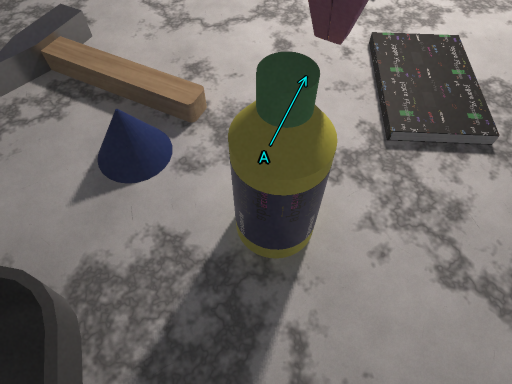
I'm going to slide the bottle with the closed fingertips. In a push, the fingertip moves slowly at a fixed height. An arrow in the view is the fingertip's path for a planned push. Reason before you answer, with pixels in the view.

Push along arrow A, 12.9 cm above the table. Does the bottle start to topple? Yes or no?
Center of mass: (278, 178)
Path: (270, 144) to (306, 77)
The push is 12.9 cm up, and the edge of the base is 2.9 cm past the center of mass.
Tipping takes table friction over about 0.2, and most tables have more.
Answer: Yes
